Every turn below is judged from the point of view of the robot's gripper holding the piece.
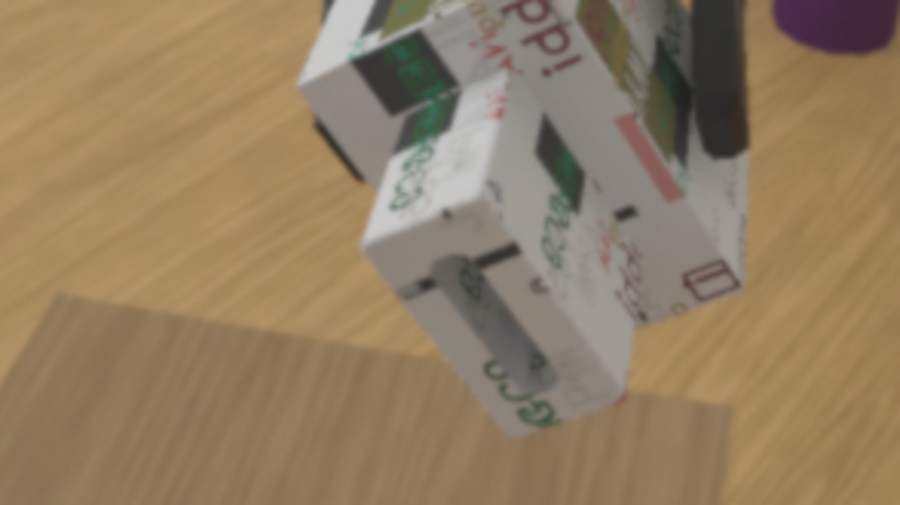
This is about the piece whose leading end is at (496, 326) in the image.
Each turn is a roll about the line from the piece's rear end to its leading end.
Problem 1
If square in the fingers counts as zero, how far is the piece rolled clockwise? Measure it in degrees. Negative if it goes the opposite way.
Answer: 21
